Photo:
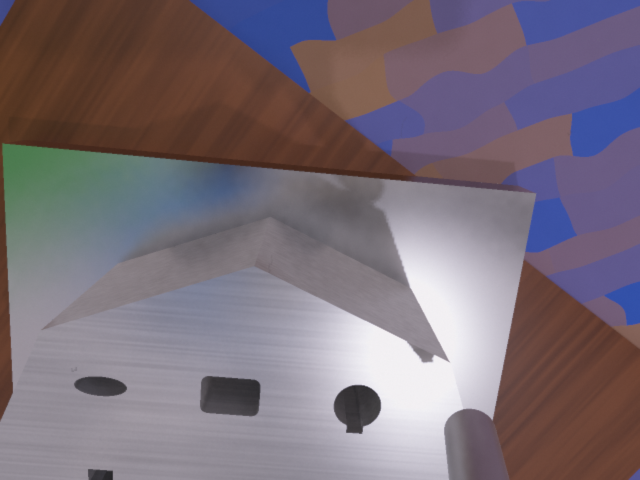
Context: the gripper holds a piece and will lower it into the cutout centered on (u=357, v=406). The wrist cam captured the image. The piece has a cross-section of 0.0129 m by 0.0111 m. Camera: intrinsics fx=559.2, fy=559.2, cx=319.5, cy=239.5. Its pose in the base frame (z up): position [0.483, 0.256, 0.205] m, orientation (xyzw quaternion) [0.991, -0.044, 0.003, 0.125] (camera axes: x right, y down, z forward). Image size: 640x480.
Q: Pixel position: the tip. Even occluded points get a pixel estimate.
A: (469, 430)
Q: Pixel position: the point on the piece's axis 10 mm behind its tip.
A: (474, 458)
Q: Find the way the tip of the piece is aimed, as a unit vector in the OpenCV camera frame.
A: [0.15, -0.23, 0.96]
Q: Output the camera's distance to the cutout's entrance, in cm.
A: 15.3 cm
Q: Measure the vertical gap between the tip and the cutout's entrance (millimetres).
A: 23.2 mm
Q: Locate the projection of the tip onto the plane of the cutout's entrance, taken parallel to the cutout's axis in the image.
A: (444, 378)
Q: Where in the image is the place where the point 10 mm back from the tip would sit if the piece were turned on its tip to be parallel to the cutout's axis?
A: (483, 459)
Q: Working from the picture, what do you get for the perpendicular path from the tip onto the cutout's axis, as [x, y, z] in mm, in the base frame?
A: [-23.1, -5.7, 0.0]
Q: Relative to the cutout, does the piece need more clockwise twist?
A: Yes.
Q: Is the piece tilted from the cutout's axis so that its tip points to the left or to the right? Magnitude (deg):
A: Right, 9 degrees
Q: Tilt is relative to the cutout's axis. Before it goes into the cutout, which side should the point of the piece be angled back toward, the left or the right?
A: It should be angled back toward the left.
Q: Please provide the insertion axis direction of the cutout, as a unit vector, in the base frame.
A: [0.00, 0.00, -1.00]
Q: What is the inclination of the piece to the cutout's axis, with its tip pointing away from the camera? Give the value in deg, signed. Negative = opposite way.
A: 4
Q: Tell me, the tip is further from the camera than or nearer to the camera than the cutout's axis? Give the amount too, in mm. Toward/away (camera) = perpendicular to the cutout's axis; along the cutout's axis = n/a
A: Nearer, 0.7 mm
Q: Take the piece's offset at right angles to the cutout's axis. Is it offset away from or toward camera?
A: Toward
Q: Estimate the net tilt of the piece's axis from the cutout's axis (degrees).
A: 10 degrees
